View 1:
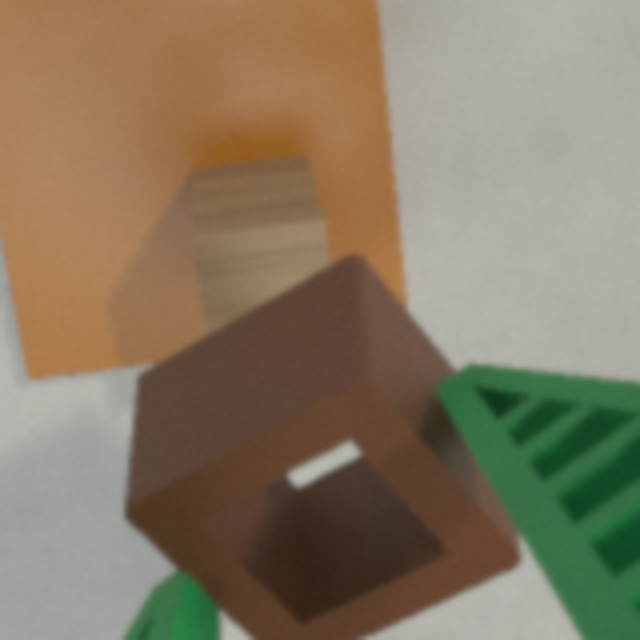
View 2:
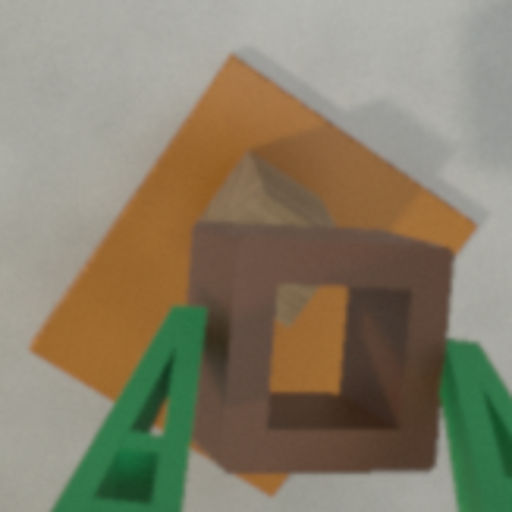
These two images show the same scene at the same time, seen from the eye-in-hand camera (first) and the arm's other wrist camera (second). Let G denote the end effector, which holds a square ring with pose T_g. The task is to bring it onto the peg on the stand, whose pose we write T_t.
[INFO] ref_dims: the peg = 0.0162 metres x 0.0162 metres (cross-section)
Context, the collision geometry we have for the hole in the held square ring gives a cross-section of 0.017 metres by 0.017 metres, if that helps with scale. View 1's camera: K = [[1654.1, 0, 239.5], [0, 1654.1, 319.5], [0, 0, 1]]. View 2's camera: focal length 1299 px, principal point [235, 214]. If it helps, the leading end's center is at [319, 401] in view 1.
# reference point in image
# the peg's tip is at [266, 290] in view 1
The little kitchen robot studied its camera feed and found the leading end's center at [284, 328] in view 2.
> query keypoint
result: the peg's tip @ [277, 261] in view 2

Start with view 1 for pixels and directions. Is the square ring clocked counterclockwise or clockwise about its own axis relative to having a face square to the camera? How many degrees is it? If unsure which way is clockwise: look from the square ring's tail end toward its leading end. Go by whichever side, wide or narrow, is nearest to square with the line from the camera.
counterclockwise, 32°

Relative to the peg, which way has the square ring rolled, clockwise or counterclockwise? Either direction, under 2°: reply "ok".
counterclockwise

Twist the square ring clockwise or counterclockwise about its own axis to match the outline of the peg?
clockwise

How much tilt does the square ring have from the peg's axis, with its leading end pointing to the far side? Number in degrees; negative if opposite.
-15

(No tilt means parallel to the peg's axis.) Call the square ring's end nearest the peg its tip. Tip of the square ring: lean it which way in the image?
Left

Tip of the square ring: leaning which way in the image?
Right
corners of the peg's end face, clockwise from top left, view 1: [191, 236], [324, 219], [338, 342], [209, 359]
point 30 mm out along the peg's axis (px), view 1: [278, 387]
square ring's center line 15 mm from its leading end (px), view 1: [323, 502]
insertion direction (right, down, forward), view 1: [-0.03, -0.36, 0.93]
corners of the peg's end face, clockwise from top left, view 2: [266, 193], [348, 248], [289, 328], [207, 275]
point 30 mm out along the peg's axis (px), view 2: [303, 330]
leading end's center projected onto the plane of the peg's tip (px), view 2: [257, 248]
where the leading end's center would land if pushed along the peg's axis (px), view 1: [298, 286]
